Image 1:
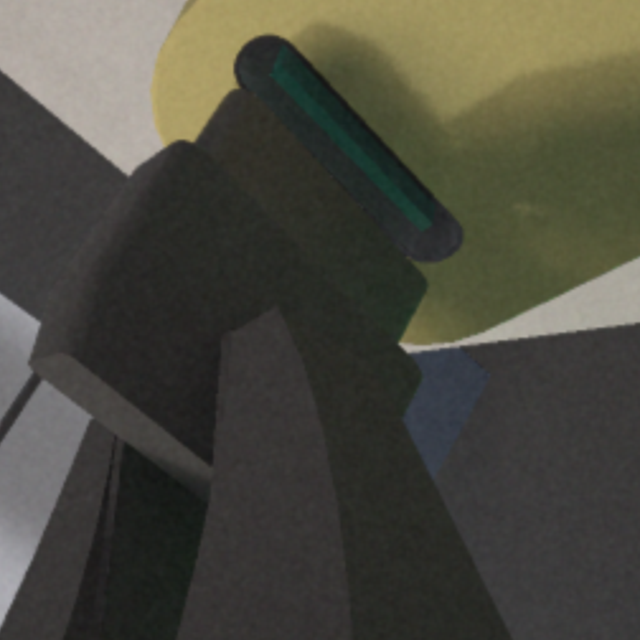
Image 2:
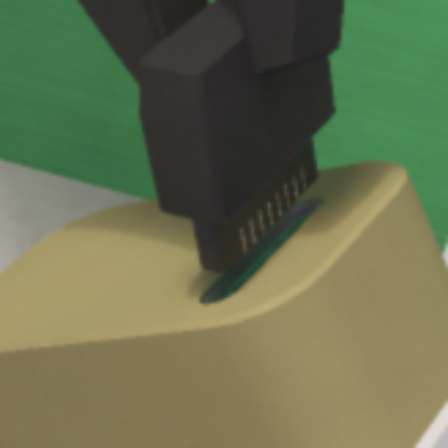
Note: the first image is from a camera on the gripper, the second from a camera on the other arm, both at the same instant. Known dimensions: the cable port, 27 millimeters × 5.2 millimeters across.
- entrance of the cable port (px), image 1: [354, 158]
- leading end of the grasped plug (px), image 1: [332, 197]
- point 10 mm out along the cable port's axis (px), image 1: [336, 228]
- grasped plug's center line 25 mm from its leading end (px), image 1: [198, 423]
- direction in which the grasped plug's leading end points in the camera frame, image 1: [0.48, -0.83, 0.29]
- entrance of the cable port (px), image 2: [263, 248]
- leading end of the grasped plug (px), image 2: [261, 219]
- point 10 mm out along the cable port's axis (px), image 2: [231, 183]
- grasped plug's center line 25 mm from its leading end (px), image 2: [233, 47]
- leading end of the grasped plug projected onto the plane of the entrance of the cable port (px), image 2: [274, 246]
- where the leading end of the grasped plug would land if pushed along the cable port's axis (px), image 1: [339, 170]

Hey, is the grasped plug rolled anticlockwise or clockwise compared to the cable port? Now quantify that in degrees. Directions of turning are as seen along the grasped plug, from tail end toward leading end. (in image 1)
clockwise, 1°

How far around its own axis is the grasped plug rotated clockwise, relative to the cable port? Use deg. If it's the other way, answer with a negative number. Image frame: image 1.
1

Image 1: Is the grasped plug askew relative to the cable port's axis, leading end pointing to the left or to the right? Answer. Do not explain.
right

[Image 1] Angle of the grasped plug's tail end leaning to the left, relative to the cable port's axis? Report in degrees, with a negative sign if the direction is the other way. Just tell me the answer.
13

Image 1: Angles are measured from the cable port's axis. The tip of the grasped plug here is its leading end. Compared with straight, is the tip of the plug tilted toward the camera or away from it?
The tip is tilted 16° toward the camera.

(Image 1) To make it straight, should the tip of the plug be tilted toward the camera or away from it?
The tip should be tilted 16° away from the camera.

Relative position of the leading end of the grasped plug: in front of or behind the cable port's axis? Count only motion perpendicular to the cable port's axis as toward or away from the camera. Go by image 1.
behind

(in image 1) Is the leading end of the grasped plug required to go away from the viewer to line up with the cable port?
no

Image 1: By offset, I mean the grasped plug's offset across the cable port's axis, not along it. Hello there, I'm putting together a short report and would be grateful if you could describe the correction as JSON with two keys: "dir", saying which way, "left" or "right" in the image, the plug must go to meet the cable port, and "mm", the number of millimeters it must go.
{"dir": "right", "mm": 1}

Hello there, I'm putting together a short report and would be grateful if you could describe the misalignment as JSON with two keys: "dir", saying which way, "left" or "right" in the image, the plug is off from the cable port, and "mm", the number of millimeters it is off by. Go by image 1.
{"dir": "left", "mm": 1}

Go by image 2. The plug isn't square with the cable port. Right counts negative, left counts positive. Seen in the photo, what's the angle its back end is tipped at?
-14°

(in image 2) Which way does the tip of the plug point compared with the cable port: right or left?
Left
